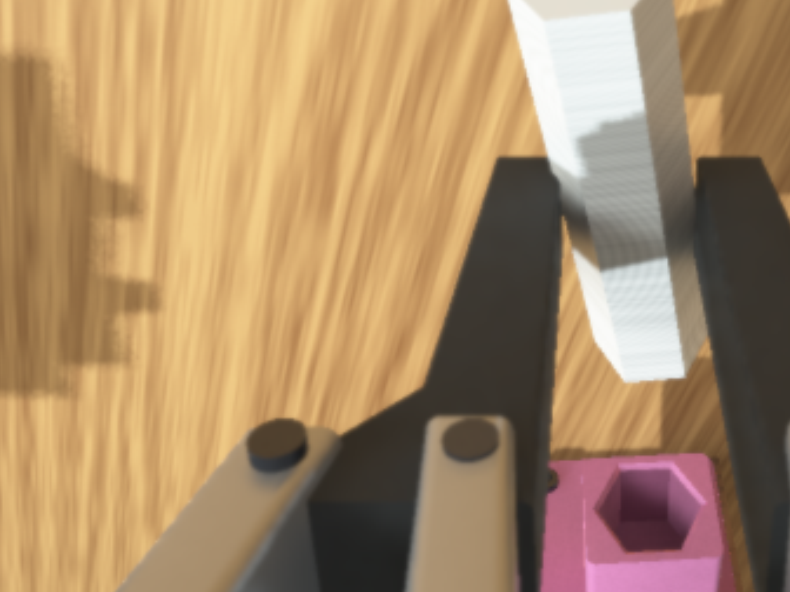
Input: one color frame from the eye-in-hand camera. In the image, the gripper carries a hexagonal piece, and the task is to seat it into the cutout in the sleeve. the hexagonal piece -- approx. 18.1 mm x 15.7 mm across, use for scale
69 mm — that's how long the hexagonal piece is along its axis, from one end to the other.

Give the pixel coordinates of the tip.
[652, 335]
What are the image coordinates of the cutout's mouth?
[649, 505]
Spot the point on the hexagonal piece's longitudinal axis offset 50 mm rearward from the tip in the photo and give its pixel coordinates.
[610, 103]
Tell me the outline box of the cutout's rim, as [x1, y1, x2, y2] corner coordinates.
[600, 465, 699, 549]
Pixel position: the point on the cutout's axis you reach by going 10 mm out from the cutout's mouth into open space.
[651, 473]
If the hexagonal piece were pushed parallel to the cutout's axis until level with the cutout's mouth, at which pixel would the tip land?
[645, 508]
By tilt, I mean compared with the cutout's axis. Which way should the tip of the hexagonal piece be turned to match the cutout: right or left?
Left
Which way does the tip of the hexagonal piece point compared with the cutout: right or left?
Right
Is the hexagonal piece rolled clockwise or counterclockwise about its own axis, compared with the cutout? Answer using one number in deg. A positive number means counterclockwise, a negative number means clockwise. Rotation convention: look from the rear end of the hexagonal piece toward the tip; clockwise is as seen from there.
-3.2
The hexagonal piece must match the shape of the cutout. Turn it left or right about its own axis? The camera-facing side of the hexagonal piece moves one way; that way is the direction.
right
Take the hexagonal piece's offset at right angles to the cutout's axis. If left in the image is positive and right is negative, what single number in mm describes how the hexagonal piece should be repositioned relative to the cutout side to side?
-1 mm
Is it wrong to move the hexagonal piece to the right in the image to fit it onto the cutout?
No
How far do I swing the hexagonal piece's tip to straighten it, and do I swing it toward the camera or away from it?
8.6°, toward the camera
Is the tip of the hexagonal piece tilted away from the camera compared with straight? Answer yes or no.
yes
